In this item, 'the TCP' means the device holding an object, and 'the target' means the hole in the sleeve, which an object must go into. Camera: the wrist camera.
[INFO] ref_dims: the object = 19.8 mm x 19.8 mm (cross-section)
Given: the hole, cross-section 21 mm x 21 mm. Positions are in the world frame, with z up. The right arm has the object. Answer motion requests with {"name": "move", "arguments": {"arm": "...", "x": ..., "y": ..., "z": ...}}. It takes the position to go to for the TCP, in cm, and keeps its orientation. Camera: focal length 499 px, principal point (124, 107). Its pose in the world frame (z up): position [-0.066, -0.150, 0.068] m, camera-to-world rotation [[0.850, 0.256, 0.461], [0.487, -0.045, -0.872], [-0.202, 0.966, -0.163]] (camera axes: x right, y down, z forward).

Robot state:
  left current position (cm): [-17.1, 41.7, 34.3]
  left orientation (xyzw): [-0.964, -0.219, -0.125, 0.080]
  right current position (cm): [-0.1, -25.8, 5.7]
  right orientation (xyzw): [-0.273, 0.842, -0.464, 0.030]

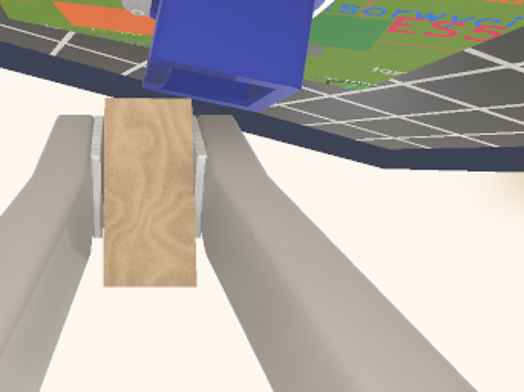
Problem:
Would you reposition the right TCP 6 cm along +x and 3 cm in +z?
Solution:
{"name": "move", "arguments": {"arm": "right", "x": 5.9, "y": -25.8, "z": 8.7}}
